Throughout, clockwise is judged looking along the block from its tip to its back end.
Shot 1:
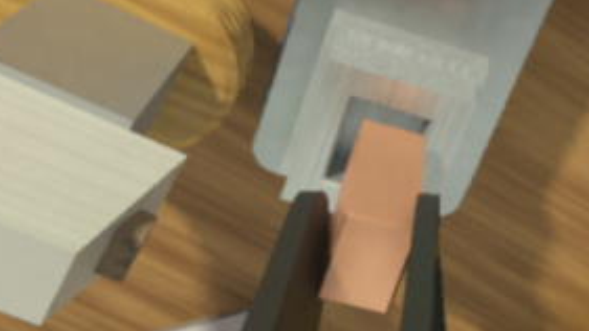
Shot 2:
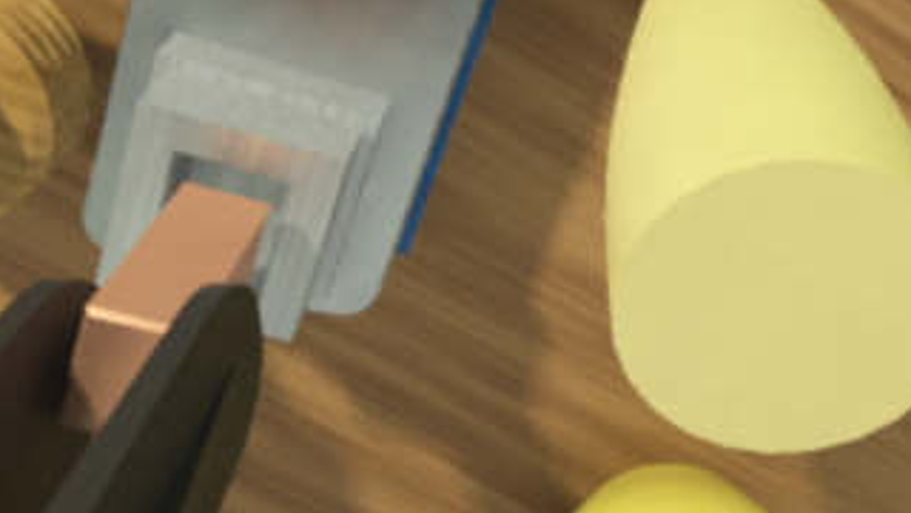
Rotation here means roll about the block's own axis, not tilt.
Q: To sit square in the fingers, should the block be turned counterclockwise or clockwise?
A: Clockwise
